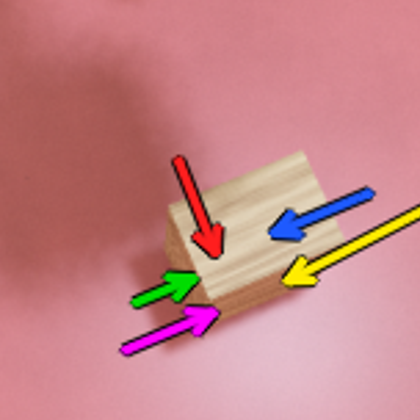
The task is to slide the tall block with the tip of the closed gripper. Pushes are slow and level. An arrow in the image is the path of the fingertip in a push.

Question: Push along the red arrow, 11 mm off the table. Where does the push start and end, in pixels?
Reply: From (178, 160) to (215, 252)

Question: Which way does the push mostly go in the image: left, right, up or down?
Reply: down

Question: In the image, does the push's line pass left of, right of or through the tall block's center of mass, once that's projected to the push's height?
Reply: Left of it

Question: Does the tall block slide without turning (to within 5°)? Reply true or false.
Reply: false
